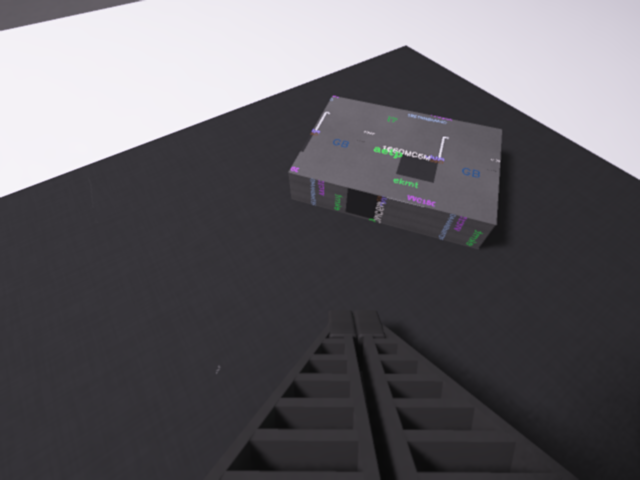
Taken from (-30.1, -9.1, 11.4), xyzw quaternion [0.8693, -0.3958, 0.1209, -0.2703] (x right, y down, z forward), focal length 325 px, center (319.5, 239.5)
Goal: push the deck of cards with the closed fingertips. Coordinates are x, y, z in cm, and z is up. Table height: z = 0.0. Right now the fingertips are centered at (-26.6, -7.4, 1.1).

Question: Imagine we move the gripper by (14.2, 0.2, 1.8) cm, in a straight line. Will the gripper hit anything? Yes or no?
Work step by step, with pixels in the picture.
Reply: Path of the gripper's tip: (352, 326) to (539, 87)
Height above the table: 1.1 cm to 2.8 cm
After 5.7 cm, a finger hits the deck of cards at (462, 216).
Answer: Yes

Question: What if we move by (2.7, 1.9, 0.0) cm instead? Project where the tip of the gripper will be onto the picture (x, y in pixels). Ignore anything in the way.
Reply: (356, 241)

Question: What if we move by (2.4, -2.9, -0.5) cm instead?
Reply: (464, 335)
